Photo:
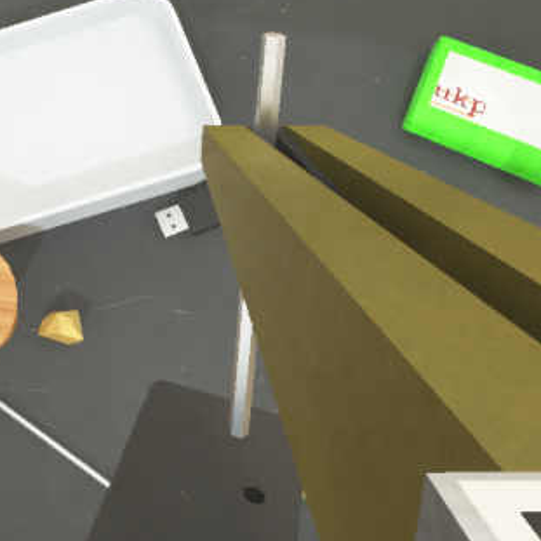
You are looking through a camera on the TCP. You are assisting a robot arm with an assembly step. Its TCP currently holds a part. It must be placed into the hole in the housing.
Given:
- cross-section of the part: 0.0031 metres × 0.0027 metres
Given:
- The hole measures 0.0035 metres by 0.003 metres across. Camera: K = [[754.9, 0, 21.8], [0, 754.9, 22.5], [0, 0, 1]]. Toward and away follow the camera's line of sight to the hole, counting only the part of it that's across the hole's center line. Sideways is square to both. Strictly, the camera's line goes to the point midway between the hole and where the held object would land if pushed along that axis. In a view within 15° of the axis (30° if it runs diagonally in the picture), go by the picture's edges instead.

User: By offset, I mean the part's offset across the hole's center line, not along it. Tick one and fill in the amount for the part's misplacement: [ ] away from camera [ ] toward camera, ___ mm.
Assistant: Away from camera, 2.5 mm
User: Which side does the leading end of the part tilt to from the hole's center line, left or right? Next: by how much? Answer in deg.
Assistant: Right, 0.3 degrees
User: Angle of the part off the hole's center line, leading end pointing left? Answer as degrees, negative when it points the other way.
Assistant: -0.3
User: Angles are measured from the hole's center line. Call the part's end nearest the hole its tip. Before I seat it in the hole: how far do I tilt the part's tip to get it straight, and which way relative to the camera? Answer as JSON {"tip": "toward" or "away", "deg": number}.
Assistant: {"tip": "toward", "deg": 2.2}
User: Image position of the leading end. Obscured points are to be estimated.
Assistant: [238, 431]
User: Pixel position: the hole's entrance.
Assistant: [254, 493]
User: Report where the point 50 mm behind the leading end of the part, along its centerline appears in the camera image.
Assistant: [265, 130]
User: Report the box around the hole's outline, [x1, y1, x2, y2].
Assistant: [243, 484, 264, 501]
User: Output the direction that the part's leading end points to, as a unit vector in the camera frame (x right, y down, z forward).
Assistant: [-0.01, 0.97, 0.24]
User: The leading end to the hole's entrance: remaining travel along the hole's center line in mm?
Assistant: 7.8 mm
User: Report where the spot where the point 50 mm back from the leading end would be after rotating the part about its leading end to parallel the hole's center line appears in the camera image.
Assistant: [268, 126]
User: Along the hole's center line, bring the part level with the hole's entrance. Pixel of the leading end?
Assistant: [233, 475]
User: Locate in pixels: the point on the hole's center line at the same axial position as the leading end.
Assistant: [258, 448]
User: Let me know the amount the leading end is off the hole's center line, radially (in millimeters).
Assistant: 4.1 mm
